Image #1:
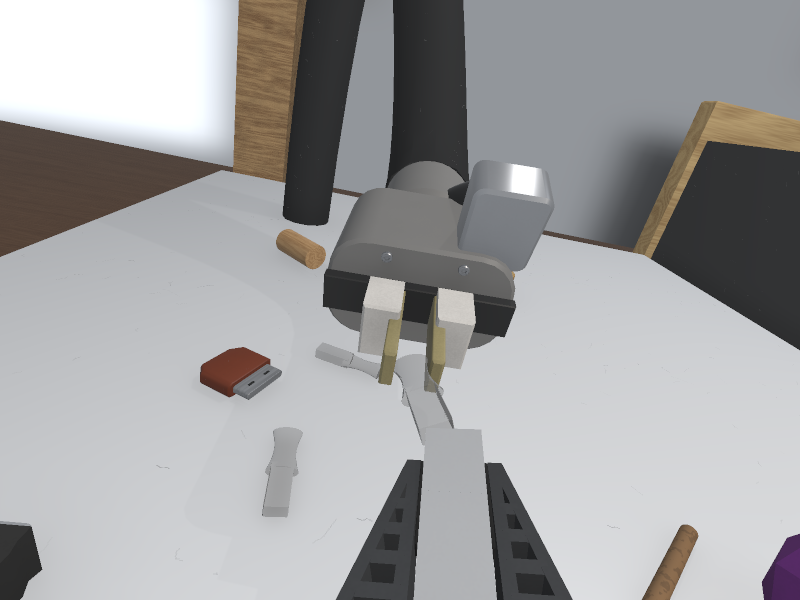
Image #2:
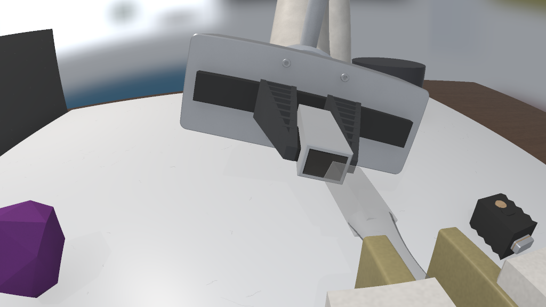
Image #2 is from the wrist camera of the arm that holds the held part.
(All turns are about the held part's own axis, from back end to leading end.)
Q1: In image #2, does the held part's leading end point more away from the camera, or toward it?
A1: away
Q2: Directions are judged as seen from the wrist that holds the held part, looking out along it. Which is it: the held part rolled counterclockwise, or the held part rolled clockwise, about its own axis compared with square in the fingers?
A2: clockwise
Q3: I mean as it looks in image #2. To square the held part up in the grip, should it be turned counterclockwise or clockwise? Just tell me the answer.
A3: counterclockwise
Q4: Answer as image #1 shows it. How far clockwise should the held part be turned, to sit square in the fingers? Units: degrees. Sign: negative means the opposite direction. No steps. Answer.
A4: 21.6
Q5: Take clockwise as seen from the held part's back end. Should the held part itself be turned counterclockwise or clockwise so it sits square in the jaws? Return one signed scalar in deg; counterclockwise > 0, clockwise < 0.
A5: 21.6
